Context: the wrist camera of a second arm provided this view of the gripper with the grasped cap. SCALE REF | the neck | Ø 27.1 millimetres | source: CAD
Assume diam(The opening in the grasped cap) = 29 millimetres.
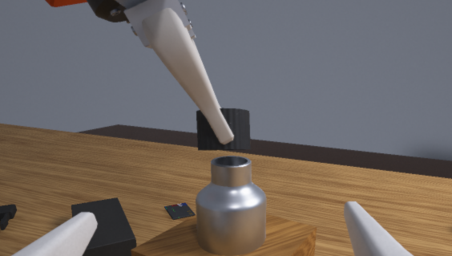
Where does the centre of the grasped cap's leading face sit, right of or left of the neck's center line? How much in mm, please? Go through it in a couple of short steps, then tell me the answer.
Bottom at (224,149), neck at (231,160)
Gap along the axis ≈ 8.3 mm
Pushed straight on, it lands at (224,162)
Its miss has a component of 6.3 px left
Scale that way ≈ 1.51 px/mm
Offset = 6.3 / 1.51 = 4.2 mm
Answer: left, 4.2 mm
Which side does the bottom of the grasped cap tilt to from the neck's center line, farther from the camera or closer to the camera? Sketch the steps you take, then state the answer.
If it were straight, the grasped cap would be seen about 76° from end-on
It's seen about 91° from end-on
Its tail end leans 91 - 76 = 15° farther from the camera, so its bottom points closer to the camera
Answer: closer
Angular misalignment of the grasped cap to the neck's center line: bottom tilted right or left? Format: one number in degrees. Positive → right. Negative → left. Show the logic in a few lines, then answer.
Bottom at (224,149)
20 mm back along its center line: (223,119)
If it were straight, that would be at (224,119)
The difference has a component of 0.7 px left
At about 1.58 px/mm, that's 0.7 / 1.58 = 0.4 mm
Its tail end leans asin(0.4 / 20) = 1° that way, so its bottom points right
Answer: 1
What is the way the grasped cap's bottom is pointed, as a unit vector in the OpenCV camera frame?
[0.03, 1.00, 0.08]
